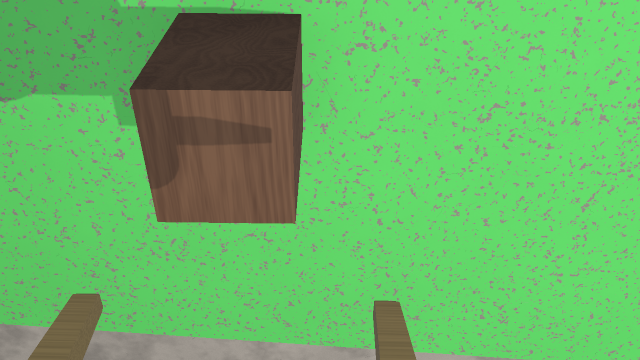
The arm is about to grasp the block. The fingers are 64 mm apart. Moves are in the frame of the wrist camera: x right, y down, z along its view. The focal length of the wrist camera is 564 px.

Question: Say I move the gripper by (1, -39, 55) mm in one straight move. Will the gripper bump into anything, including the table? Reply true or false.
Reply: false

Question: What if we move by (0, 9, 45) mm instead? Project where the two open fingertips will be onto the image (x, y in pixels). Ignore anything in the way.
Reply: (156, 298) and (360, 303)

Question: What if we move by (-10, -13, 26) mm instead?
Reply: (101, 234) and (329, 239)

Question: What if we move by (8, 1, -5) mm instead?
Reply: (126, 308) and (410, 315)

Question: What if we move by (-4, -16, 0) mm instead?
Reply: (82, 231) and (354, 238)

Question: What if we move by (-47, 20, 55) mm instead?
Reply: (23, 325) and (215, 329)

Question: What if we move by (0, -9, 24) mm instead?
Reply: (135, 248) and (365, 254)
